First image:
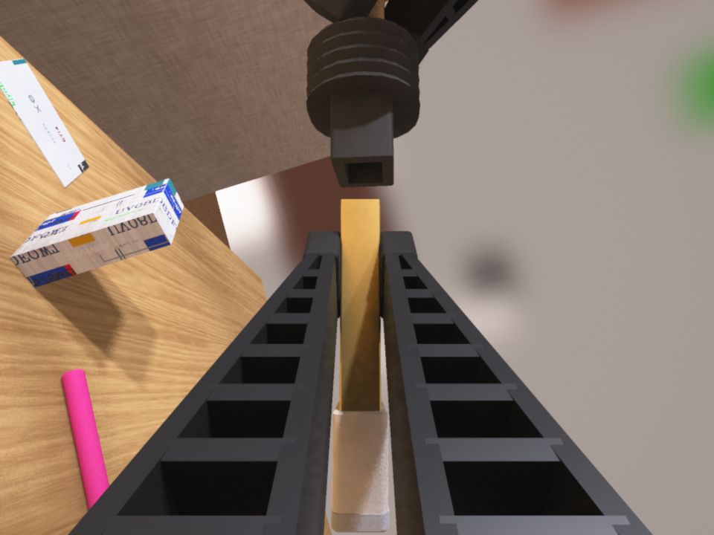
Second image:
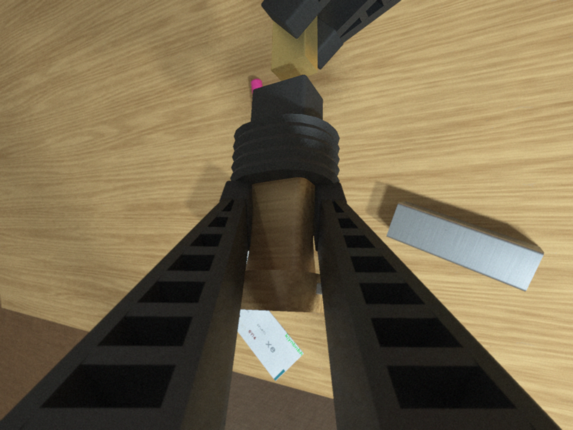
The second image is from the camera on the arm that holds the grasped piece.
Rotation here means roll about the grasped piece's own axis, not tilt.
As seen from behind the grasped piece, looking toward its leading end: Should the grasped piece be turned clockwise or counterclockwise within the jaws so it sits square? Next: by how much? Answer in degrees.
clockwise, 28°
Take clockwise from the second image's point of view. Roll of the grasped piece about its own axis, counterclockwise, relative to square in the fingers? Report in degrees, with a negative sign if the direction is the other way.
28
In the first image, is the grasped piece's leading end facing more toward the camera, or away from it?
toward
